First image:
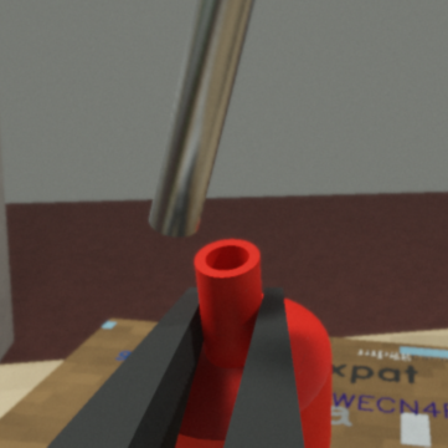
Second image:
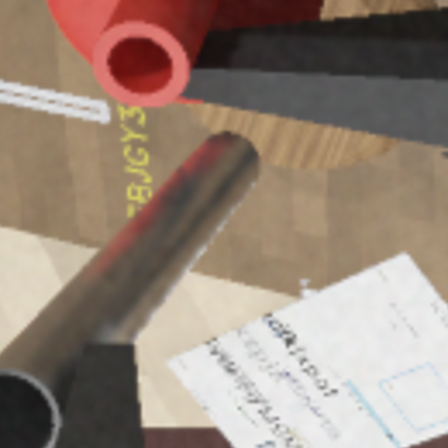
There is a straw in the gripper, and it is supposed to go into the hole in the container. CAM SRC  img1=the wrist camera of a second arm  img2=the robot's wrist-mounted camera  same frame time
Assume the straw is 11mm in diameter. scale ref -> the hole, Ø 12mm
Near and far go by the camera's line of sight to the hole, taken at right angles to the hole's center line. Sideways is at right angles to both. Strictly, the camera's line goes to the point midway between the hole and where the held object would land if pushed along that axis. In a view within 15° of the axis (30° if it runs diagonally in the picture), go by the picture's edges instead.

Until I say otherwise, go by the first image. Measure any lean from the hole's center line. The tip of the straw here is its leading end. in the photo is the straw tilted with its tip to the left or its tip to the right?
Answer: left
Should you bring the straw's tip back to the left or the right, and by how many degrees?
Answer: The right, 17°
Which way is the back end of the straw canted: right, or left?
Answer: It's canted right.
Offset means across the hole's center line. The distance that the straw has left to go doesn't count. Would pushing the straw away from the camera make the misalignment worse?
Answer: No
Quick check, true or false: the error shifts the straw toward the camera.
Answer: True
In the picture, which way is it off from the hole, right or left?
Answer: left
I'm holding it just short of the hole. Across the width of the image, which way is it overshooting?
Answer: To the left.
